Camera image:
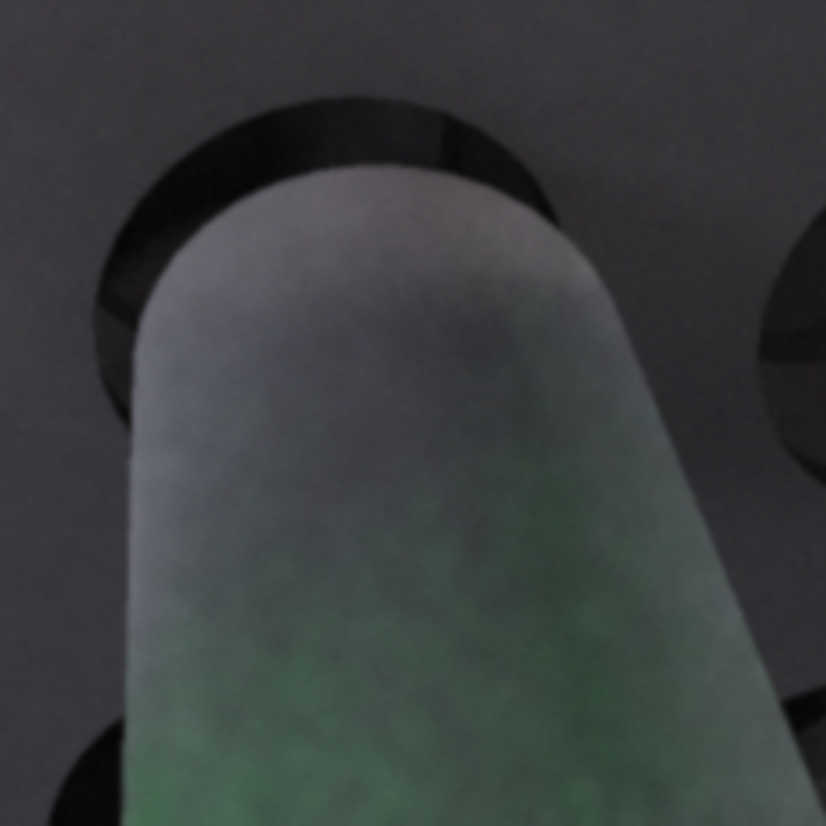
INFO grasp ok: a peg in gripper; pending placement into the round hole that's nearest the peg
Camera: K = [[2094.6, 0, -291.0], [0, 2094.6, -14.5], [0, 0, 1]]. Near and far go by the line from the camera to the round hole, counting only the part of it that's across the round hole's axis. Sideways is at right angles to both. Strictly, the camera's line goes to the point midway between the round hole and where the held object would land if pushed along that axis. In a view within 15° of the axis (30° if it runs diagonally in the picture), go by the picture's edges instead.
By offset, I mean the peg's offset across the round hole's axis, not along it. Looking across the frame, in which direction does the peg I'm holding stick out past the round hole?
To the right.

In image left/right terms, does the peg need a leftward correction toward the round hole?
Yes

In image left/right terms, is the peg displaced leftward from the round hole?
No

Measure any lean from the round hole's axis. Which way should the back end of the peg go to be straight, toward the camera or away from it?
Away from the camera, by 6.4°.

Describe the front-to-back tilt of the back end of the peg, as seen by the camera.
Leaning toward the camera

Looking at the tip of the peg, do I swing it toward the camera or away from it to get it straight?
Toward

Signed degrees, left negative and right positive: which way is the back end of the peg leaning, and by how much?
-9.5°

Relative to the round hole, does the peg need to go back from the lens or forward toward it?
Forward toward the lens, 0.7 mm.
